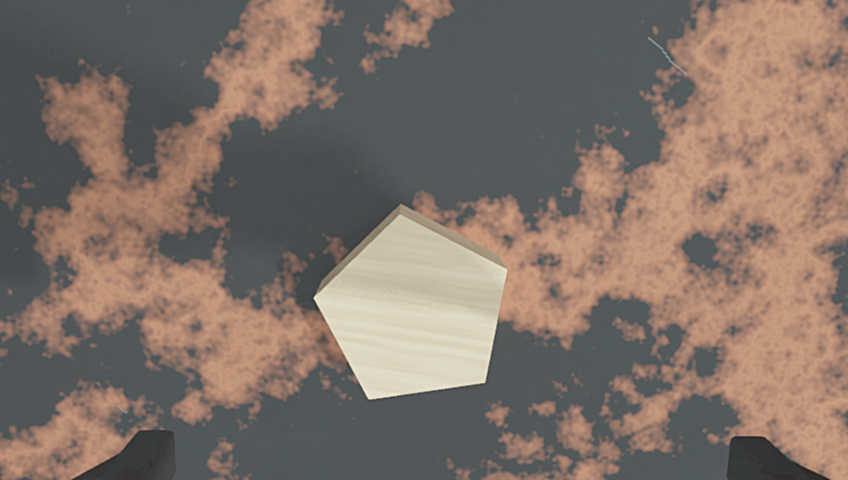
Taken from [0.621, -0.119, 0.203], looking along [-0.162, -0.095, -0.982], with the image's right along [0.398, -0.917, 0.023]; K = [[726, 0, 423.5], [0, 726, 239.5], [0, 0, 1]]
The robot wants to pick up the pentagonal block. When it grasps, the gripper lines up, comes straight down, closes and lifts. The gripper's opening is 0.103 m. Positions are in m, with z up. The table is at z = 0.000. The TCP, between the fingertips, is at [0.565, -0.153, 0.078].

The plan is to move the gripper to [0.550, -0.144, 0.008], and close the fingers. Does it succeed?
Yes
